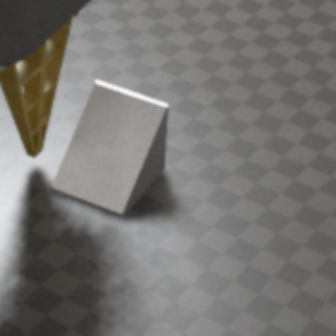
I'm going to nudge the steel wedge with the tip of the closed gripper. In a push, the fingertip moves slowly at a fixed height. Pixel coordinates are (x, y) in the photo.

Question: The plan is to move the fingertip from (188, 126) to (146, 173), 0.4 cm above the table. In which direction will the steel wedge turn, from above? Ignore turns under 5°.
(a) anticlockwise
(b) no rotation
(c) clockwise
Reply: c
